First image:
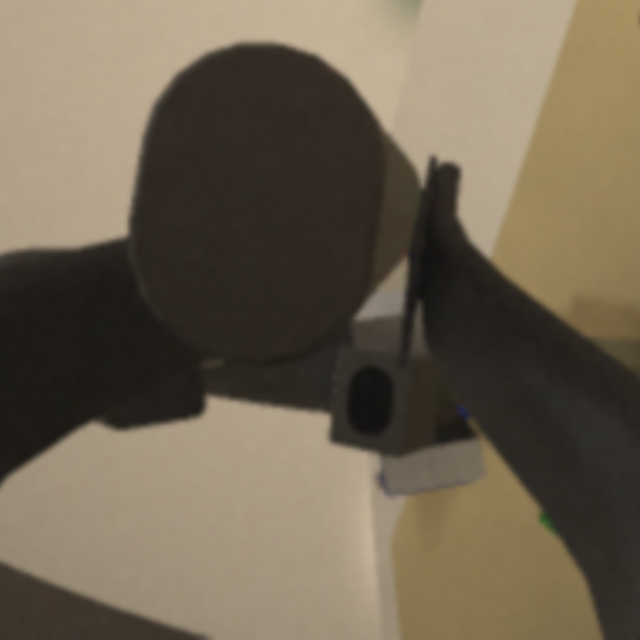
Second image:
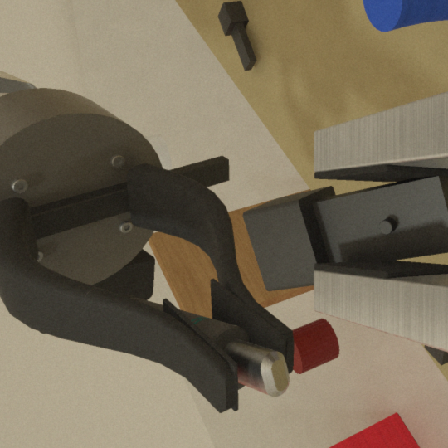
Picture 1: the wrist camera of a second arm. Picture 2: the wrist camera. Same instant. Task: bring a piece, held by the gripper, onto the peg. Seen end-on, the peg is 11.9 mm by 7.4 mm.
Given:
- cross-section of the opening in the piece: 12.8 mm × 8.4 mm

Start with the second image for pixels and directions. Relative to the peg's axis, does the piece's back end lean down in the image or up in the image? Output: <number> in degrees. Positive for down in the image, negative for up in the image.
-14.6

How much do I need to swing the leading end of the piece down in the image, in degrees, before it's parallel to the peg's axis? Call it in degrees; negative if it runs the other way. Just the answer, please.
-14.6

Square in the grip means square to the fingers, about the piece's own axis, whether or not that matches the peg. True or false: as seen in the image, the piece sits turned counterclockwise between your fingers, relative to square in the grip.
True

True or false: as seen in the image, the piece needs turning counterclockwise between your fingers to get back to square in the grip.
False

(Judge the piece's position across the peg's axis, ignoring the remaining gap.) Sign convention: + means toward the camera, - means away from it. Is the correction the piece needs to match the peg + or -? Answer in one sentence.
The correction is -.

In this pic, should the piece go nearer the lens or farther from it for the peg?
Farther

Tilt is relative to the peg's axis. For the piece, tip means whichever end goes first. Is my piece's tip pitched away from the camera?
No.

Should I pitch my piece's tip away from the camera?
Yes.
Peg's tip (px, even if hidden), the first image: (381, 207)
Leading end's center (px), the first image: (370, 401)
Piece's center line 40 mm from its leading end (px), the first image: (443, 388)
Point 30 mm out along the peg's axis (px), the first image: (392, 207)
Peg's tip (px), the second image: (279, 375)
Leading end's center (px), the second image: (272, 243)
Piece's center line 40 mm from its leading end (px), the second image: (430, 214)
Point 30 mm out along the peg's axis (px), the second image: (361, 405)
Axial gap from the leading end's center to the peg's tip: 9.3 mm
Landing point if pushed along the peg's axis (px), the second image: (250, 241)
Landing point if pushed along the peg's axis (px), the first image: (365, 413)
